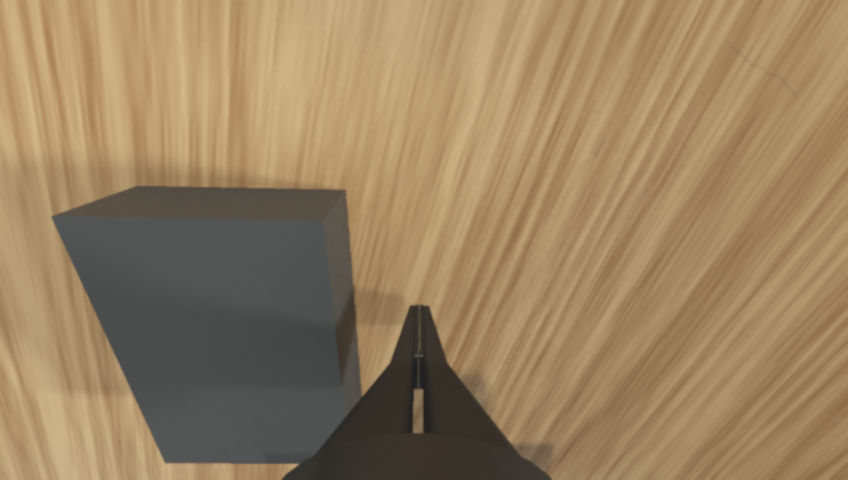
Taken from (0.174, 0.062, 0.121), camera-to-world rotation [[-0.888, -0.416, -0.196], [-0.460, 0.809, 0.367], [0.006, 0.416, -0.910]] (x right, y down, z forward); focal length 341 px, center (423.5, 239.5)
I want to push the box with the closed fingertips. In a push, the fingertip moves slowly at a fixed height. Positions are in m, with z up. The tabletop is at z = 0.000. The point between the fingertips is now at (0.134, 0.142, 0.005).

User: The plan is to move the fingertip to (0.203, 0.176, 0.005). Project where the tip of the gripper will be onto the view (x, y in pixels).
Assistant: (234, 317)

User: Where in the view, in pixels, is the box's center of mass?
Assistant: (250, 334)

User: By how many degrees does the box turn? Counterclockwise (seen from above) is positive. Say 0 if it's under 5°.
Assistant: 0

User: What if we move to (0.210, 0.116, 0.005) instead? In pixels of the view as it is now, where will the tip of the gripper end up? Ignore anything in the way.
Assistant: (255, 183)
